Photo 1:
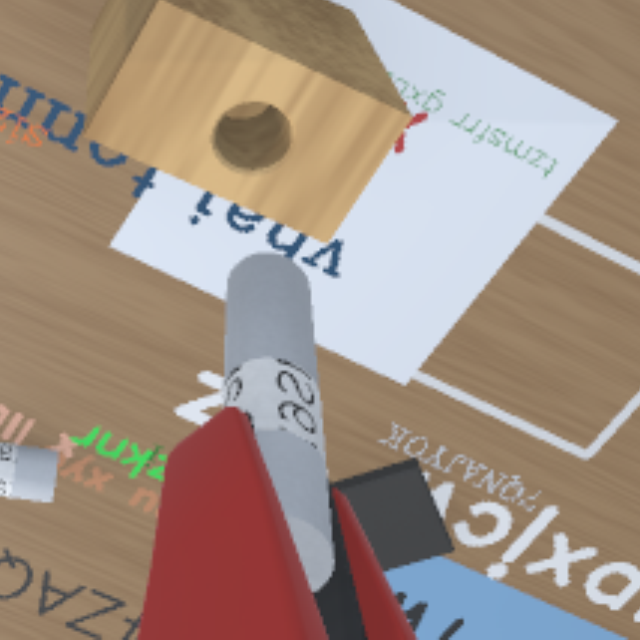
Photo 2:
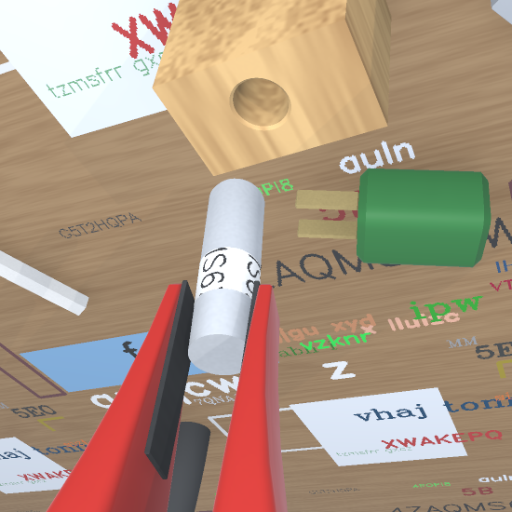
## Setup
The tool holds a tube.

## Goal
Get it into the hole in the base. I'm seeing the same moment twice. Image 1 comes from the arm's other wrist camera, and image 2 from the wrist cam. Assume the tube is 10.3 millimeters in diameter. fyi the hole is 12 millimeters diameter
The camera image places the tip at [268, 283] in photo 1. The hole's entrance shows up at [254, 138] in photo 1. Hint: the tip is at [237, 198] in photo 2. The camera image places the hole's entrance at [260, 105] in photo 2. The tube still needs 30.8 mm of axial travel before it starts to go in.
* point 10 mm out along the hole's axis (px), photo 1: [262, 174]
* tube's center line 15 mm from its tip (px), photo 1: [270, 372]
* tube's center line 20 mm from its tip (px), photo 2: [229, 275]
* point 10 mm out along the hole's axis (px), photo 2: [254, 136]
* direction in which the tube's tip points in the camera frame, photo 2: [0.00, -0.80, 0.60]
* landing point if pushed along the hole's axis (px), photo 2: [257, 92]
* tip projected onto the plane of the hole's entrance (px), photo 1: [240, 151]

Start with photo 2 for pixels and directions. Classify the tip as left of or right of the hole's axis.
left

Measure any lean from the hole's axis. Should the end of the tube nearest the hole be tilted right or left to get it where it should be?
right

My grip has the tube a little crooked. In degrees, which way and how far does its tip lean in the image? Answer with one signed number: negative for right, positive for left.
3°

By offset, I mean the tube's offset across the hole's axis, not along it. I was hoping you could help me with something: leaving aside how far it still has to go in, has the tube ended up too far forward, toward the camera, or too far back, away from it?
forward

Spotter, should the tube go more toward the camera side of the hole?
No

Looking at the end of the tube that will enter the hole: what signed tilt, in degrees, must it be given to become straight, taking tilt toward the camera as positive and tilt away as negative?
6°

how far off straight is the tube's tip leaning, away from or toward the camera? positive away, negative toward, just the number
+6°
